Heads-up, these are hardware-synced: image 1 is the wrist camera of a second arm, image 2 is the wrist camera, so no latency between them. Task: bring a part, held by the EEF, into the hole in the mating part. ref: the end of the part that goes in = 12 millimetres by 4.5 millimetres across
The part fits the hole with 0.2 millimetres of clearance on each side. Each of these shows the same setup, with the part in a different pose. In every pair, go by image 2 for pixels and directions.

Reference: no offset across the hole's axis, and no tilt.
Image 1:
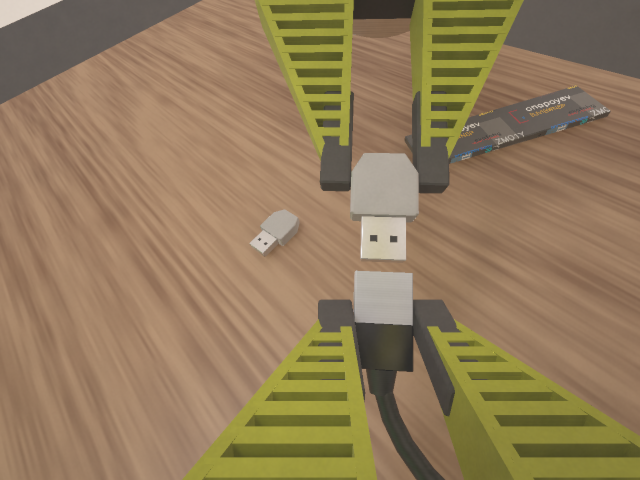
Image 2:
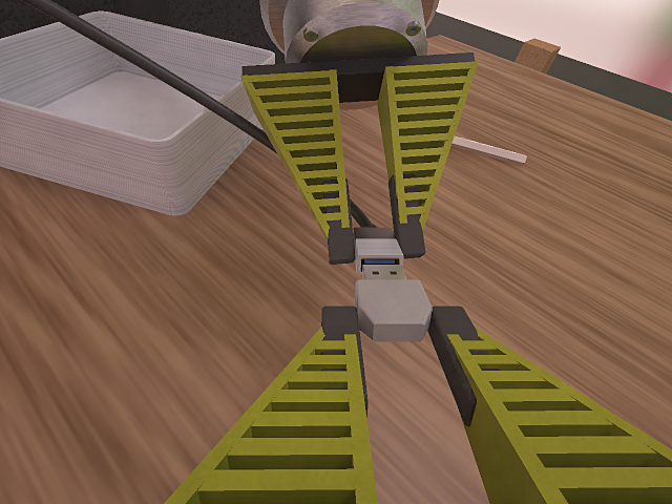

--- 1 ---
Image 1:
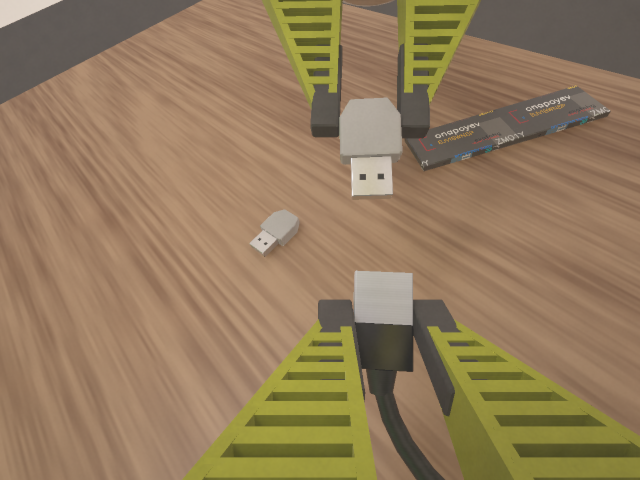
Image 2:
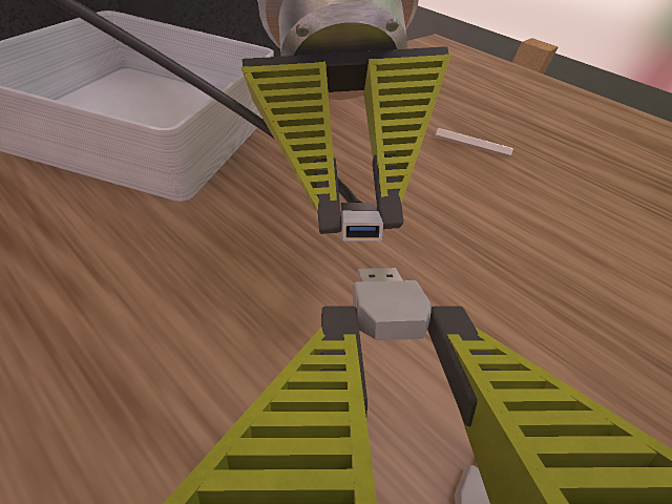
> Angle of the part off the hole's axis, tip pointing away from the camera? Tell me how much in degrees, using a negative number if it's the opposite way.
3
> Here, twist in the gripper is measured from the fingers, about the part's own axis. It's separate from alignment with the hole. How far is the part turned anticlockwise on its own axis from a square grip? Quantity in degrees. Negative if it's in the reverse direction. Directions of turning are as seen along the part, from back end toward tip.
0
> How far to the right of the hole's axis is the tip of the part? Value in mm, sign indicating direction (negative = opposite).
1.4
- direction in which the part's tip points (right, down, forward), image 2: [-0.07, -0.37, 0.93]
